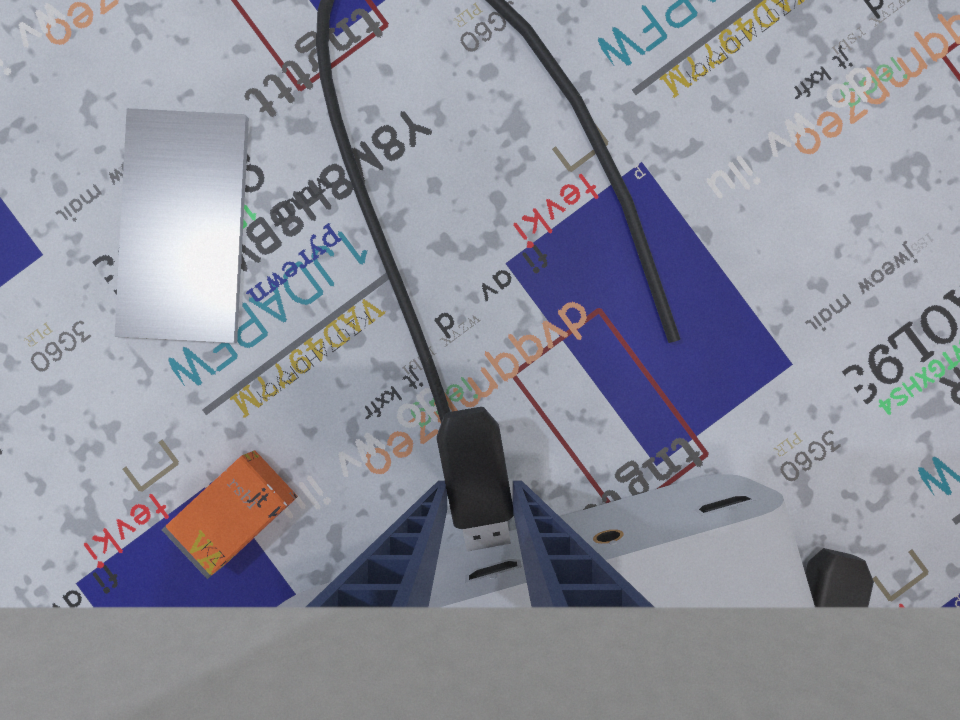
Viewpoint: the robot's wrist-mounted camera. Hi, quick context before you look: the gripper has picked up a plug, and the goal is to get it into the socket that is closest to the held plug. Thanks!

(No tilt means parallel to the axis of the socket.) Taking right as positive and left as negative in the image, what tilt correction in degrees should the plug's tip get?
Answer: 5°
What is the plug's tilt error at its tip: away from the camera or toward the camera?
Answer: The tip is off by 11° away from the camera.
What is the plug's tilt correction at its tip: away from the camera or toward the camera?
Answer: The tip needs 11° toward the camera.
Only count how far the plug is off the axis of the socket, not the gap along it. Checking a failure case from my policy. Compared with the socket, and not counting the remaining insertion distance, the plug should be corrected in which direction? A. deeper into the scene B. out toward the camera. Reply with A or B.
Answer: B
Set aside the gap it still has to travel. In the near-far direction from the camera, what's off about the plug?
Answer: It's too far from the camera.
